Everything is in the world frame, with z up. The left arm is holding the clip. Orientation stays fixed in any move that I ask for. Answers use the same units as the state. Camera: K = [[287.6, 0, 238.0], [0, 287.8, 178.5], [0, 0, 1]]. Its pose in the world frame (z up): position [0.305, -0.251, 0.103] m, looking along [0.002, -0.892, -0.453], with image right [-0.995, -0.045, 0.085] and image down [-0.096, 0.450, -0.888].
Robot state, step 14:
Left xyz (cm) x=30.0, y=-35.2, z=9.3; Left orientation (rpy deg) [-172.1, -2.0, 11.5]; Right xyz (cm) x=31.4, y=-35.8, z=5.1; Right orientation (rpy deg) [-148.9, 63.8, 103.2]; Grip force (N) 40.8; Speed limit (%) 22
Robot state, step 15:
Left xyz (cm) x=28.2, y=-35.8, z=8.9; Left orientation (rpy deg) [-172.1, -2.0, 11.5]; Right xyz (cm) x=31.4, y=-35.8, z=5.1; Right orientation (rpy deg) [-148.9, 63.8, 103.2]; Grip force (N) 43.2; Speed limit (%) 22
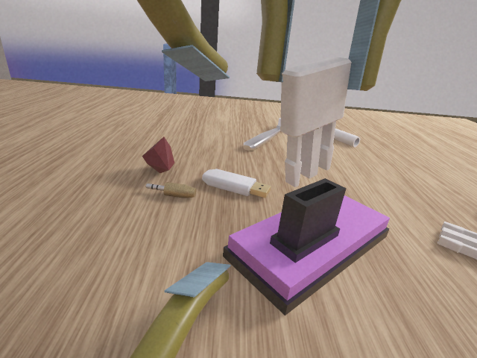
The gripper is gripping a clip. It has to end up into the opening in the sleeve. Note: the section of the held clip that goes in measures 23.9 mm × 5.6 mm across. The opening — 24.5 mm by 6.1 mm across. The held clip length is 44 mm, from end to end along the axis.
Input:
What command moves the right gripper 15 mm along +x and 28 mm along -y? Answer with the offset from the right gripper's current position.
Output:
x=1.5, y=-2.8, z=0.0
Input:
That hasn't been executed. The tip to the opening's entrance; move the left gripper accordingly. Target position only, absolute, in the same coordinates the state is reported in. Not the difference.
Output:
x=27.5, y=-36.4, z=7.8
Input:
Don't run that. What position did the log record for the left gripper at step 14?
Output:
x=30.0, y=-35.2, z=9.3
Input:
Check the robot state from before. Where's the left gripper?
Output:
x=28.2, y=-35.8, z=8.9
